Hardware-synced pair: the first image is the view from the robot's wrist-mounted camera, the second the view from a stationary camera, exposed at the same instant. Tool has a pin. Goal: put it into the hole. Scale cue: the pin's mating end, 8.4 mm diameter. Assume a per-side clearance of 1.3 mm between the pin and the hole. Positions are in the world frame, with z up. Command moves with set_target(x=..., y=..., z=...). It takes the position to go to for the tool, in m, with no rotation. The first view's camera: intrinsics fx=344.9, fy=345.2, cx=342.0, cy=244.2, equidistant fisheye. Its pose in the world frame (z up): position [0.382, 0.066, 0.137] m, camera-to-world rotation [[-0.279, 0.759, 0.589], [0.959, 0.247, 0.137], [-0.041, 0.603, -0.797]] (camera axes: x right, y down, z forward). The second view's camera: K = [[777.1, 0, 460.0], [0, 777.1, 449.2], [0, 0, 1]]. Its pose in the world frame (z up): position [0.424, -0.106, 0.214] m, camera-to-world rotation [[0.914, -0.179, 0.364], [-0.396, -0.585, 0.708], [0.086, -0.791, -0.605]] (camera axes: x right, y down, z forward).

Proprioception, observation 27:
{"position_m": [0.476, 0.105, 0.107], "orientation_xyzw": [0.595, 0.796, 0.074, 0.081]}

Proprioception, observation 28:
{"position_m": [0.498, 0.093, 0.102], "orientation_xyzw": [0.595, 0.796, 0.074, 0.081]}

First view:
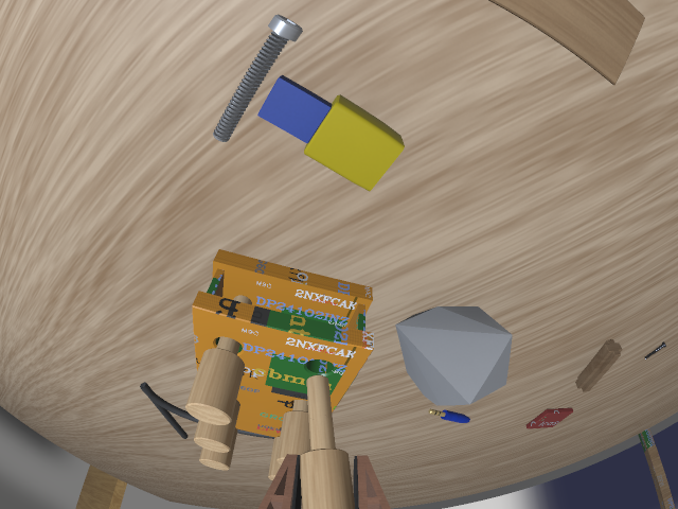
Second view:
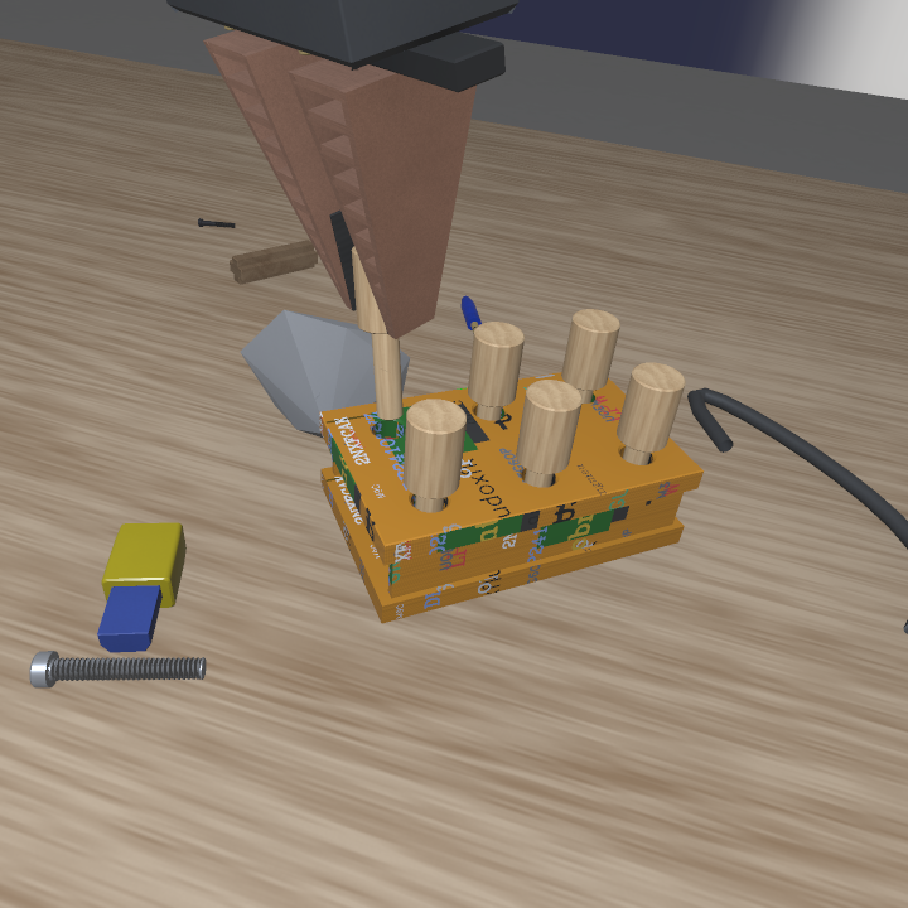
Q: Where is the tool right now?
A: [0.498, 0.093, 0.102]
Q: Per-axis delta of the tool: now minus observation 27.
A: [0.022, -0.012, -0.005]
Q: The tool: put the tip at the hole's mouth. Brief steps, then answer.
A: Now at [0.498, 0.093, 0.102]
Move by [0.000, 0.000, -0.005]
x: 0.498 + 0.000 = 0.498
y: 0.093 + 0.000 = 0.093
z: 0.102 - 0.005 = 0.097
So: set_target(x=0.498, y=0.093, z=0.097)
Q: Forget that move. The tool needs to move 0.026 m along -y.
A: set_target(x=0.498, y=0.067, z=0.102)
